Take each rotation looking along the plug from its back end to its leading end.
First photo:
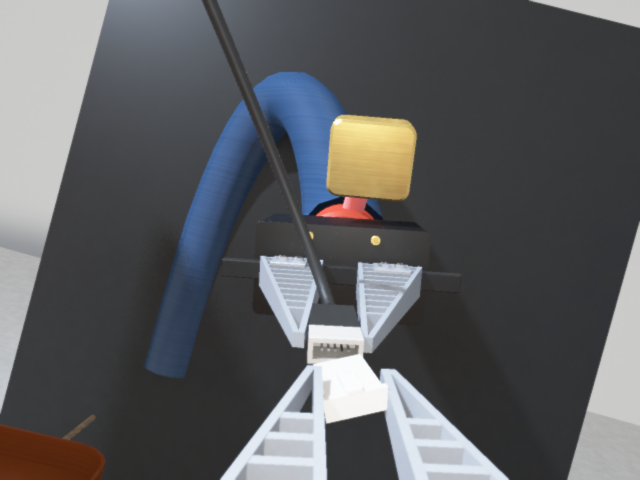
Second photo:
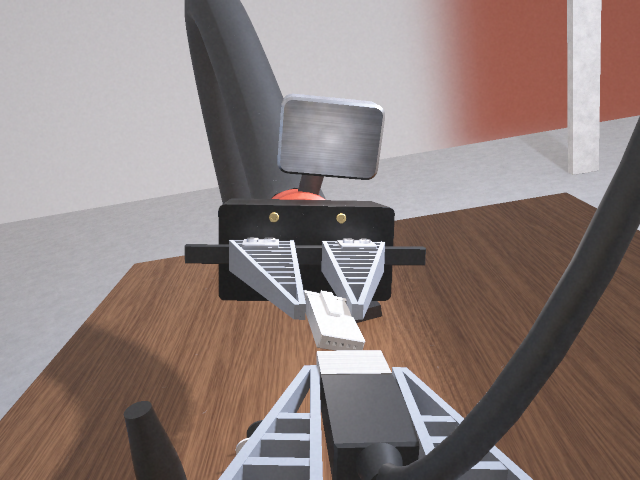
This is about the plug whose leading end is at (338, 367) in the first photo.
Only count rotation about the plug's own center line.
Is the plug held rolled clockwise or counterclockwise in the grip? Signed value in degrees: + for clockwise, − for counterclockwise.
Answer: -13.8
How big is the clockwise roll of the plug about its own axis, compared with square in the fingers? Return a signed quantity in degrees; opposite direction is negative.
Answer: -13.8
